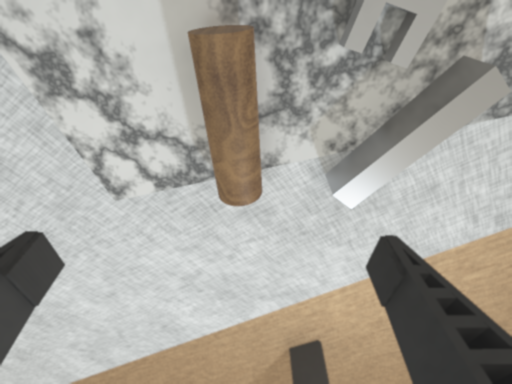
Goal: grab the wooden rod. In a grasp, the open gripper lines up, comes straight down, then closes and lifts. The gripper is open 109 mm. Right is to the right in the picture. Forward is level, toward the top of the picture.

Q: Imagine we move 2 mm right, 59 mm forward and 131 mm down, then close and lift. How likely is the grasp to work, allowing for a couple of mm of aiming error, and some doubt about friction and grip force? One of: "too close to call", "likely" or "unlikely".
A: too close to call

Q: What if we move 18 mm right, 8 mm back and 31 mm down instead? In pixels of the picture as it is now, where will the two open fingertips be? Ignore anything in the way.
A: [144, 206] and [380, 209]

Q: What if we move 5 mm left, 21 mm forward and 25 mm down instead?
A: [55, 156] and [350, 162]

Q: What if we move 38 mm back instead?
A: [97, 305] and [348, 306]

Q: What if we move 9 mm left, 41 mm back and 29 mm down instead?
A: [108, 255] and [314, 257]

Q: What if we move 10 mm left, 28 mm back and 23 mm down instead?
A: [90, 249] and [318, 251]
